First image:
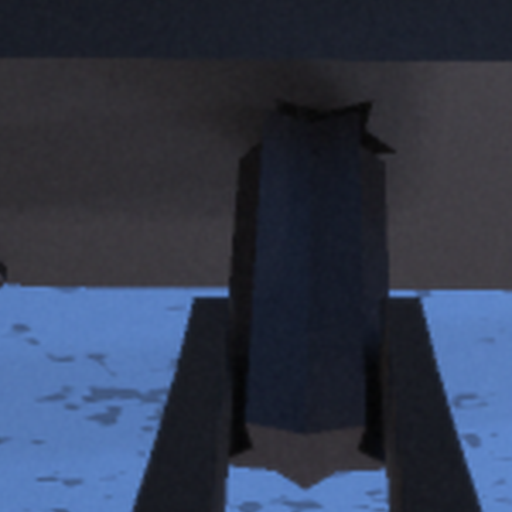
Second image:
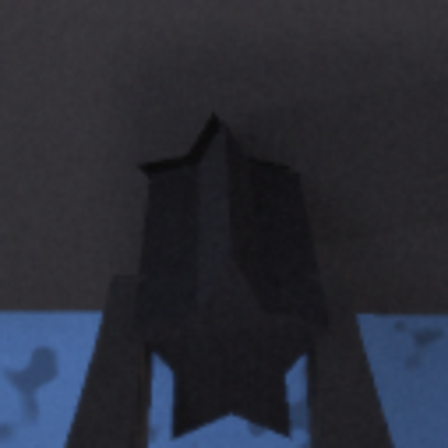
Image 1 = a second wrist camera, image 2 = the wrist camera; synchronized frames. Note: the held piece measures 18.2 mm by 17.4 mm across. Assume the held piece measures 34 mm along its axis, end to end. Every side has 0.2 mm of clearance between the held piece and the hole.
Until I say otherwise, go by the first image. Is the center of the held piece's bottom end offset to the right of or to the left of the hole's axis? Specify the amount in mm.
1 mm left
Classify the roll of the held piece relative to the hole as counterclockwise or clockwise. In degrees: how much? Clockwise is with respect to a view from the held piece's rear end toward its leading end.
1° counterclockwise
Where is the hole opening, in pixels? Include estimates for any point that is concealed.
[323, 137]
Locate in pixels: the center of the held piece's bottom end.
[311, 147]
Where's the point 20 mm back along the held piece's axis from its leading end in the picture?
[308, 310]
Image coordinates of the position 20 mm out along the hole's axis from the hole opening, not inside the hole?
[324, 298]
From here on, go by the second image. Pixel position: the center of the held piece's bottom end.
[224, 197]
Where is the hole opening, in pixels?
[213, 190]
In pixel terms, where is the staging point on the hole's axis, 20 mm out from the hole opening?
[211, 271]
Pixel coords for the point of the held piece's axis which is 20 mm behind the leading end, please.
[228, 280]
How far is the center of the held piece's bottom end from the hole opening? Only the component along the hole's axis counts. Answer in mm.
1 mm
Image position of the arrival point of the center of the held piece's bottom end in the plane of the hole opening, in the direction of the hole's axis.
[224, 192]
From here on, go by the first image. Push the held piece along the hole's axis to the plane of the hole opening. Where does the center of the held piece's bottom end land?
[311, 136]
